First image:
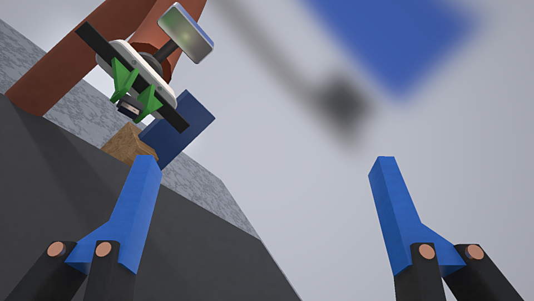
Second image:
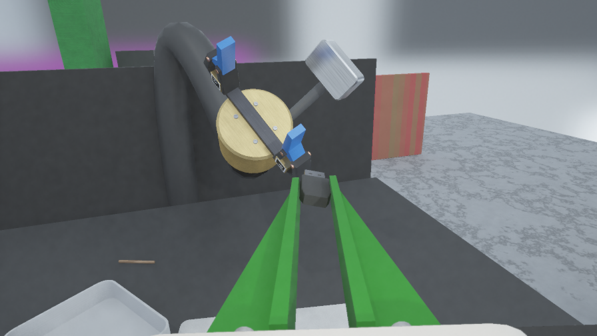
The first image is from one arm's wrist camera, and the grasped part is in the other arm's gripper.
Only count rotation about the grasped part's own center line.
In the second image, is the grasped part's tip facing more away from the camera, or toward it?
Away

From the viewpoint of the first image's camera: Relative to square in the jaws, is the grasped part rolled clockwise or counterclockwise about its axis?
Counterclockwise

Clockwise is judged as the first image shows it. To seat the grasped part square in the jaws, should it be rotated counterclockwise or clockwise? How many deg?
14° clockwise
